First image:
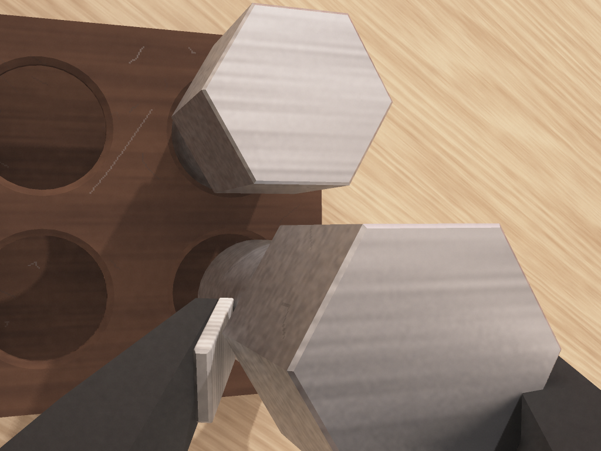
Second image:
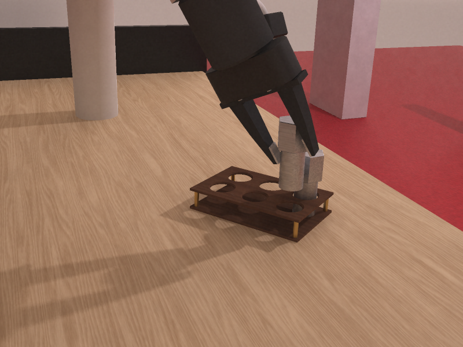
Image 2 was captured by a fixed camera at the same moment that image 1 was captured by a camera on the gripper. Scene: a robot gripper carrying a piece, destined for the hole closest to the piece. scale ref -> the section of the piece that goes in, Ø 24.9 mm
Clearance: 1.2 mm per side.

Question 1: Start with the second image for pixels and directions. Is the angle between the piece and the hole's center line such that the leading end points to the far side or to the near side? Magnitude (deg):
Far side, 0.1 deg
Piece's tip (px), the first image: x=256, y=299
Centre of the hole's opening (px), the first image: x=231, y=291
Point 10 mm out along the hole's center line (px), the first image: x=242, y=295
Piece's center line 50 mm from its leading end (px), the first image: x=358, y=333
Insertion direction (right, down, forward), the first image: [-0.35, 0.01, 0.94]
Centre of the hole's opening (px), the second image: x=289, y=205
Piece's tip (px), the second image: x=290, y=186
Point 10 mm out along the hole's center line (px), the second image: x=290, y=197
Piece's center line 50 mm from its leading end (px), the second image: x=293, y=140
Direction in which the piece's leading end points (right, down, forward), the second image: [-0.02, 0.93, 0.37]
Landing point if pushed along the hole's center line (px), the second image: x=289, y=205
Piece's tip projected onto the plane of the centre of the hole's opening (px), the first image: x=230, y=291
